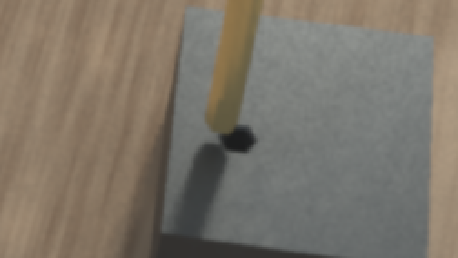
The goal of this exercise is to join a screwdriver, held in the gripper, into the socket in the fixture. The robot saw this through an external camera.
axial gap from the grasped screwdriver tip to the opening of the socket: 0.36 cm
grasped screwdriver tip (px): x=221, y=123
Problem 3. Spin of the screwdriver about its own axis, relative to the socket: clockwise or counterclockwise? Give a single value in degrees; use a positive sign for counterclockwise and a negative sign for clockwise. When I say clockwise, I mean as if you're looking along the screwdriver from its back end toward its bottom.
0
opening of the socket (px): x=237, y=138
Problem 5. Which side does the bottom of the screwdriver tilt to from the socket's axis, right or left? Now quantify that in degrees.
right, 1 degree
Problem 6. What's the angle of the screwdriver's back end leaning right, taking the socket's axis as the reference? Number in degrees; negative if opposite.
-1
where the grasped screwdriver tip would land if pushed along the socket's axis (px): x=218, y=135
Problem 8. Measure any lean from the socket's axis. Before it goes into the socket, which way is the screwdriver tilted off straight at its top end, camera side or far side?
Far side
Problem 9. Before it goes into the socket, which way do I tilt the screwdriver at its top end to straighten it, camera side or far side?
Camera side
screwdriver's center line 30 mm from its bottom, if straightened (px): x=244, y=19
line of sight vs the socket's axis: 37 degrees
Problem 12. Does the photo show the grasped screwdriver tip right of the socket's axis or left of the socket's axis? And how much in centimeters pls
left, 0.35 cm
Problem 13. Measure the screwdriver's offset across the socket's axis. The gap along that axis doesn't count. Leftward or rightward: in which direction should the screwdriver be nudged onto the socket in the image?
Rightward
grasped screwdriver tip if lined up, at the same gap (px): x=240, y=126
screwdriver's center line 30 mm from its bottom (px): x=242, y=13
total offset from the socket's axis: 0.35 cm
